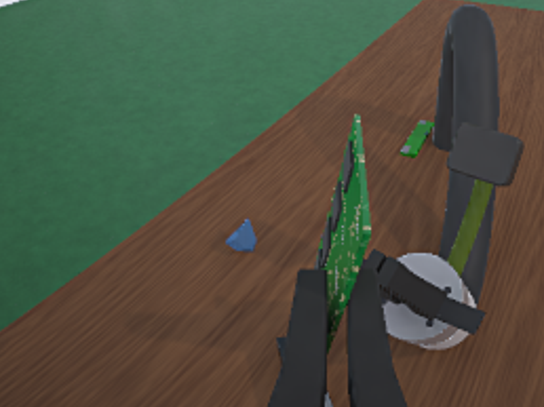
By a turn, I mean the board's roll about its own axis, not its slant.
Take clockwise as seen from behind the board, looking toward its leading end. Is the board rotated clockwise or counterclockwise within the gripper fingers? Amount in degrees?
clockwise, 13 degrees
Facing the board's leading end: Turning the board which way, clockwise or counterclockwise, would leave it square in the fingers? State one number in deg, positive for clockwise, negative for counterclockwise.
13
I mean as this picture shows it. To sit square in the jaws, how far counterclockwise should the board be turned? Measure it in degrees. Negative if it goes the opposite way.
13
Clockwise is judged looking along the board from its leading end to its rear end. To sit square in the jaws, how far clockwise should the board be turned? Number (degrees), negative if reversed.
13
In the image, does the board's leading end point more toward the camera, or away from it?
away
